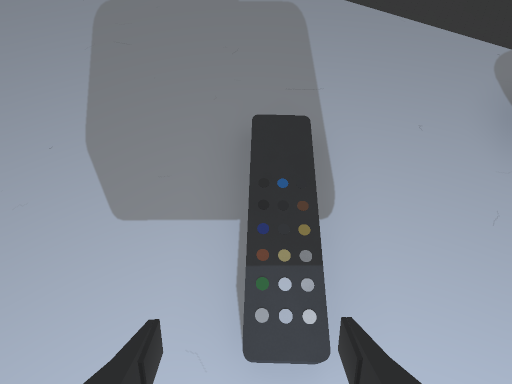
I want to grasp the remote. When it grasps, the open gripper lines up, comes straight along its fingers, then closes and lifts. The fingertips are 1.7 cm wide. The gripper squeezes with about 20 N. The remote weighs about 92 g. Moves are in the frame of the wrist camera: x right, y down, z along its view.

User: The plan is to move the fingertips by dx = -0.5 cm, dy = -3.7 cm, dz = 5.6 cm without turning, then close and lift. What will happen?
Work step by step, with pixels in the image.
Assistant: Open fingertips: [182, 229] and [306, 228]
Their height above the table: 1.6 cm
Way in: a finger hits the remote at [309, 250].
Answer: A finger hits the remote on the way in.

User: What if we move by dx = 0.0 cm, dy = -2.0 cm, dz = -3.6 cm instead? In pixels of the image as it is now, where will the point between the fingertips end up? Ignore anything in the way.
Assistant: [248, 319]

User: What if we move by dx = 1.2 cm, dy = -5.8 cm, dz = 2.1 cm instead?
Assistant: [275, 193]

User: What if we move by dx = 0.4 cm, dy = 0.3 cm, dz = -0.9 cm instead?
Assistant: [261, 351]

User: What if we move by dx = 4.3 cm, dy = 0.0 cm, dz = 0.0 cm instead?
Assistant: [354, 334]
